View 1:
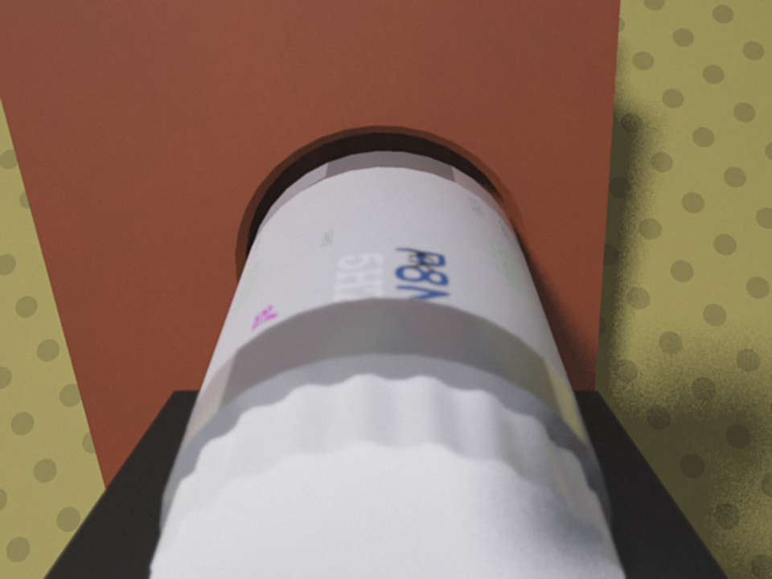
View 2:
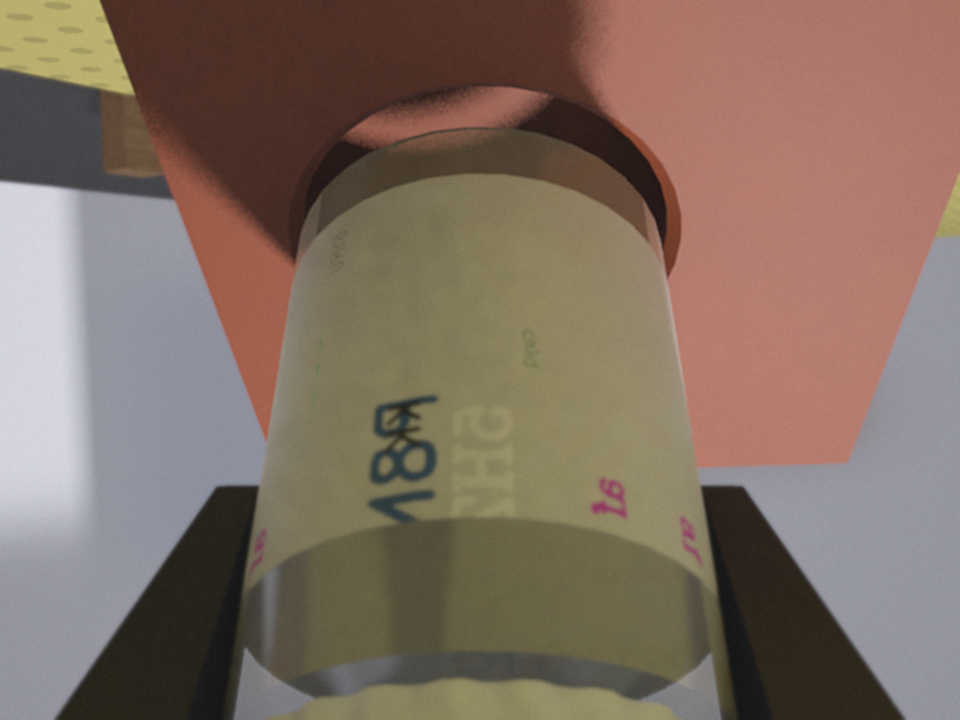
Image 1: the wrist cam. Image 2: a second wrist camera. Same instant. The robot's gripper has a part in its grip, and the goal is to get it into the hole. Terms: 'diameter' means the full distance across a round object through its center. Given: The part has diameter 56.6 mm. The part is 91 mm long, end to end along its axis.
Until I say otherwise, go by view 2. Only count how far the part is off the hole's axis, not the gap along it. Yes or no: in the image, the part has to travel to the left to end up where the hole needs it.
No
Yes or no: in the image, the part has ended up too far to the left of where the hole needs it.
Yes
